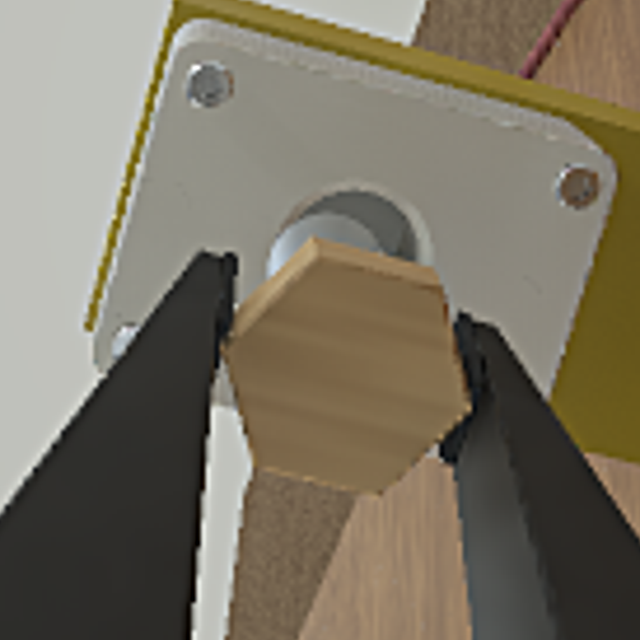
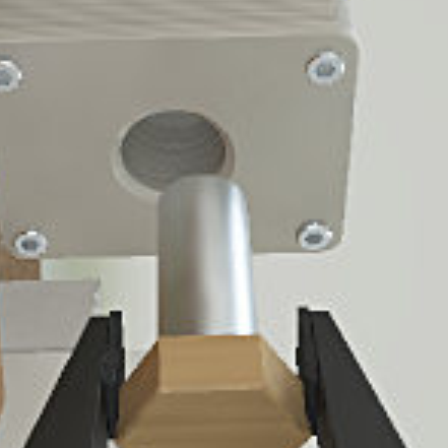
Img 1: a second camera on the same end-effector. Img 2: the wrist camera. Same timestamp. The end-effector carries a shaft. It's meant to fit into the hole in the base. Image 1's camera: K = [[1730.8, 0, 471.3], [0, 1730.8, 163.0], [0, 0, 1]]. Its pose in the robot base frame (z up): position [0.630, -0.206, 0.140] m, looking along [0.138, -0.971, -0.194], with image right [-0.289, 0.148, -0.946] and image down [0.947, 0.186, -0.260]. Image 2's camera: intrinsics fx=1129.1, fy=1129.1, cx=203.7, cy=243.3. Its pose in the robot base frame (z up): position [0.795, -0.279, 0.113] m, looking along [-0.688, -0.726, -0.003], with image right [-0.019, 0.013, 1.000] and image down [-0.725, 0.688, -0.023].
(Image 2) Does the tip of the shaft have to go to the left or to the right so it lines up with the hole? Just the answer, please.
Left
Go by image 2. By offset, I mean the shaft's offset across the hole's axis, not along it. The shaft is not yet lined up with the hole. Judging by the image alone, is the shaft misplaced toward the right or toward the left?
Toward the right
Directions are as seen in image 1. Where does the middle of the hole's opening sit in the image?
(353, 258)
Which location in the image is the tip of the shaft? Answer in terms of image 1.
(326, 268)
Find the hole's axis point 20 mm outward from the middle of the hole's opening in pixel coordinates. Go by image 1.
(367, 298)
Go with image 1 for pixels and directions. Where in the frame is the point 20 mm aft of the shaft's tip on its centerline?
(334, 310)
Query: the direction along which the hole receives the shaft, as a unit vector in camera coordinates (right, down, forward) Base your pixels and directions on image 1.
[-0.15, -0.19, 0.97]
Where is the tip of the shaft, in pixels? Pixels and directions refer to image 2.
(201, 205)
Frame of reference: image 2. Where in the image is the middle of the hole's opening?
(173, 159)
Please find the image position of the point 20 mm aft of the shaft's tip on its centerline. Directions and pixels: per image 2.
(206, 297)
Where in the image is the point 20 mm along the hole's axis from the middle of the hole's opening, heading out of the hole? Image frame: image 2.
(172, 242)
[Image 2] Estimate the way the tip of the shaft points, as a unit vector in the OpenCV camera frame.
[-0.03, -0.69, 0.72]
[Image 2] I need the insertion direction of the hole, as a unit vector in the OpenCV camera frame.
[-0.01, -0.69, 0.73]
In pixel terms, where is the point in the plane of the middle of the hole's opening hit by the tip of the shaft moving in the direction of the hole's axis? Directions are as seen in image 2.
(201, 160)
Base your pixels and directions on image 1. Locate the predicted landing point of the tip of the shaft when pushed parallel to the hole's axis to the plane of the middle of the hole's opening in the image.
(320, 246)
